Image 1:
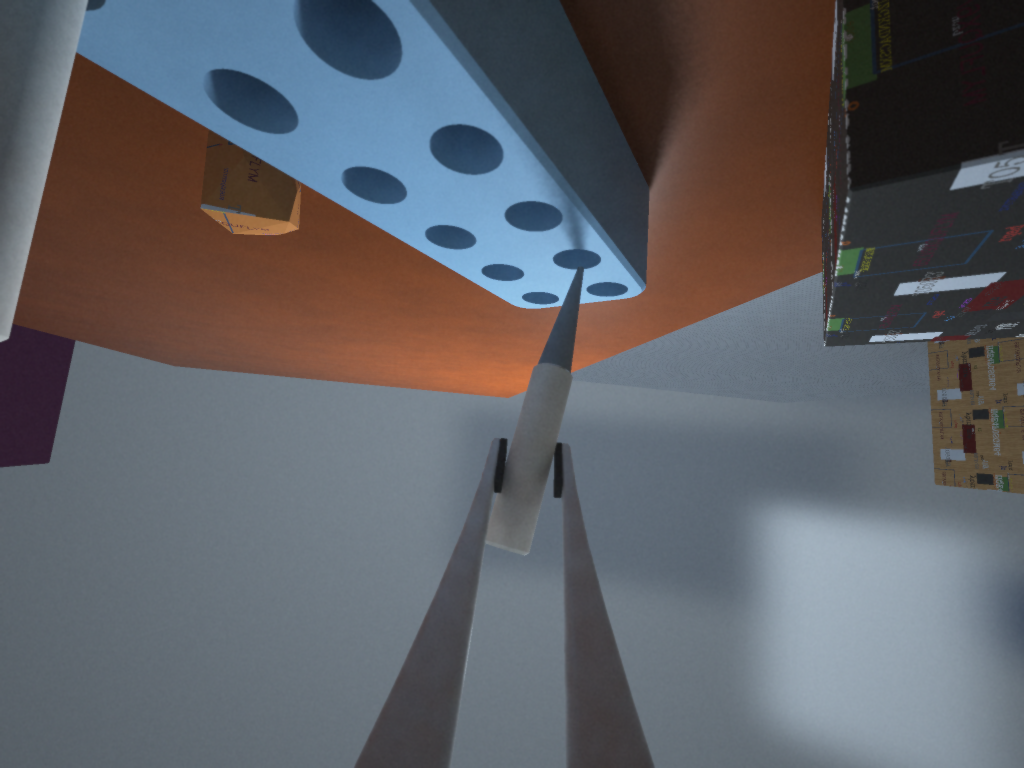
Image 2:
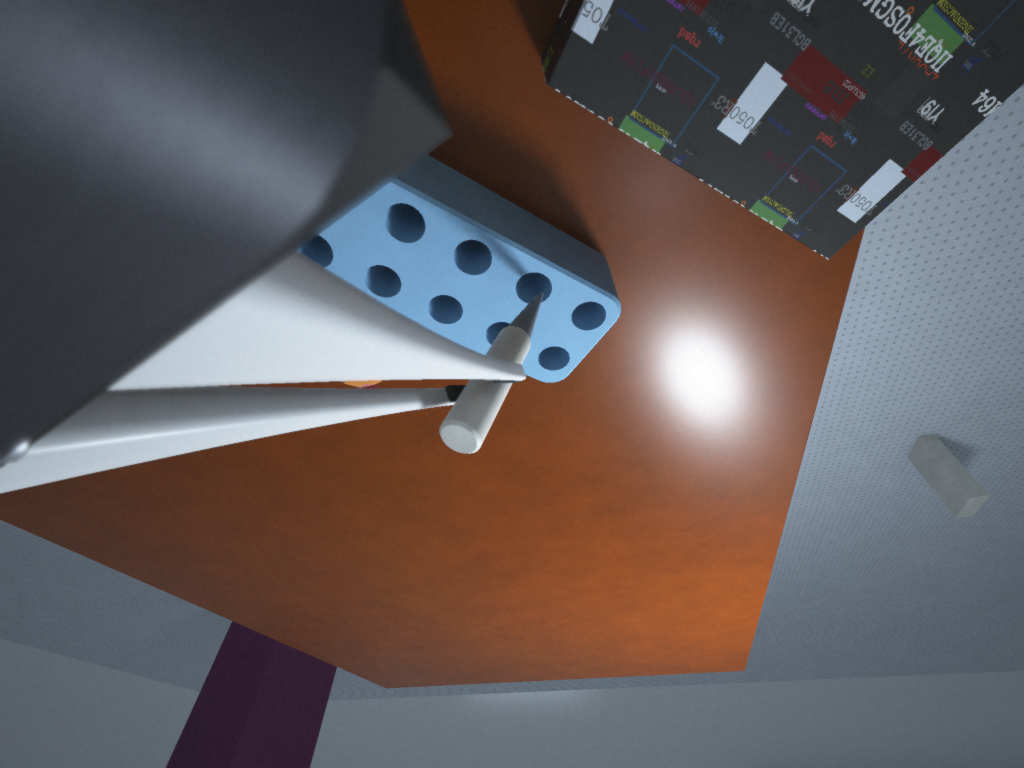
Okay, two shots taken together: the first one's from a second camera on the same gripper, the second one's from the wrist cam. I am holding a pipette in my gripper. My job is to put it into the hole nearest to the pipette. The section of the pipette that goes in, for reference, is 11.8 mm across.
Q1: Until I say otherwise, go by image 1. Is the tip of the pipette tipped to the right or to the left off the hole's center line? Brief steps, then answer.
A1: Tip at (581, 268)
50 mm back along its center line: (548, 390)
If it were straight, that would be at (573, 402)
The difference has a component of 24.9 px to the left
At about 2.92 px/mm, that's 24.9 / 2.92 = 8.5 mm
Its back end leans asin(8.5 / 50) = 10° that way, so its tip points to the right
So: Right

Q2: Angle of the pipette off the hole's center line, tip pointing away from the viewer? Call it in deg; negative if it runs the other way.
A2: 14

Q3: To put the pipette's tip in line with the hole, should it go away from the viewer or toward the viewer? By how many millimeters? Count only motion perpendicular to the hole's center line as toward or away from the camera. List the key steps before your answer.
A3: Image 1: tip at (581, 268), hole at (576, 259)
Image 2: tip at (540, 293), hole at (533, 288)
Let g be the gap along the axis, d the offset away from image 1's camera, and s the offset to the right in image 1
s ≈ 1.7 mm
In image 1 it looks 3.0 mm out along the axis: 0.91 g + 0.41 d = 3.0
In image 2 it looks 3.3 mm across the axis (right is positive): 0.54 d + 0.84 s = 3.3
Solving: g = 1.7 mm, d = 3.5 mm
So: Toward, 3.5 mm
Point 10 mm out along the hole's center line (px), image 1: (575, 286)
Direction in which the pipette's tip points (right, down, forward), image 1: [0.27, -0.90, 0.33]
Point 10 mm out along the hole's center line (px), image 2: (534, 300)
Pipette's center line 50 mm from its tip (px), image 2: (509, 349)
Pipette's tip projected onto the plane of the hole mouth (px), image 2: (540, 292)
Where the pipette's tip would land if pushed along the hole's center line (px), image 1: (581, 264)
